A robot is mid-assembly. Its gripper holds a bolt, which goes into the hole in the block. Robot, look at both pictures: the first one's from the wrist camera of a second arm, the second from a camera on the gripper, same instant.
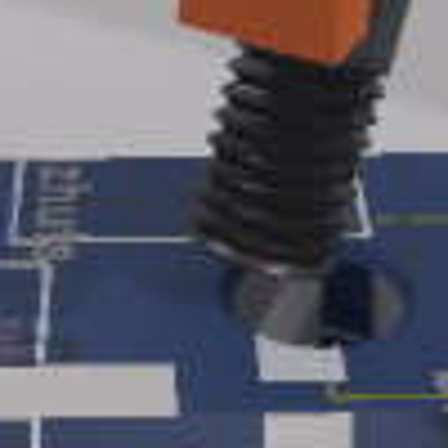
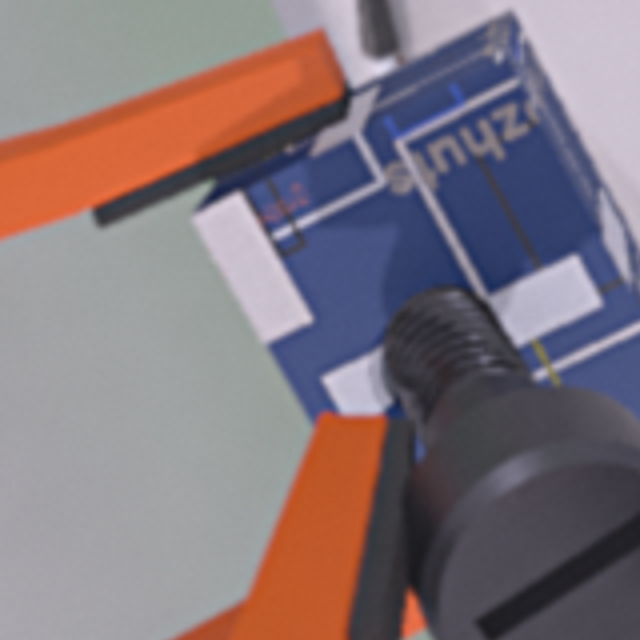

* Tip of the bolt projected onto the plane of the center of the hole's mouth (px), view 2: (440, 327)
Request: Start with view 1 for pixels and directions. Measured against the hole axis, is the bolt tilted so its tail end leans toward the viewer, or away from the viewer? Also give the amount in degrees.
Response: Away, 15 deg
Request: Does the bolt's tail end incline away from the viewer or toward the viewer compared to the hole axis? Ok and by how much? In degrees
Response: Away, 15 deg
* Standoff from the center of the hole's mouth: 2.1 mm
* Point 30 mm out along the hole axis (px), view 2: (415, 529)
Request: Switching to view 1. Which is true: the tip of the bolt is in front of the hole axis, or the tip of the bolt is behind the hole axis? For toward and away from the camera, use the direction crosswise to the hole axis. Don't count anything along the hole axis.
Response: Behind
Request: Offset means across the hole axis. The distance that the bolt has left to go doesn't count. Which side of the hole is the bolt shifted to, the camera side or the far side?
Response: The far side, 1.8 mm.
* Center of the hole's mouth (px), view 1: (316, 291)
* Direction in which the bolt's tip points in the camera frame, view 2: [-0.29, -0.30, 0.91]
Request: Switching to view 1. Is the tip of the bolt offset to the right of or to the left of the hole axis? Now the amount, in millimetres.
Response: Left, 4.3 mm
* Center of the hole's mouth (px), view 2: (440, 371)
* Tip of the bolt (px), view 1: (258, 250)
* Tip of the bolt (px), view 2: (439, 336)
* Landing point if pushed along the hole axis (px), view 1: (258, 275)
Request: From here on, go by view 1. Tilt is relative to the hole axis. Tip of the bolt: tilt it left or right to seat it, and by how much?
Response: Right by 14°
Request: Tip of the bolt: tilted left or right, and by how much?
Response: Left by 14°
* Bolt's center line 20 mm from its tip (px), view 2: (501, 453)
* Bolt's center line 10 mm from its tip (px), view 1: (294, 122)
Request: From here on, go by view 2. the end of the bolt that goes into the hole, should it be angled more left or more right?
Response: right
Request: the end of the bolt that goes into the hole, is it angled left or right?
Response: left
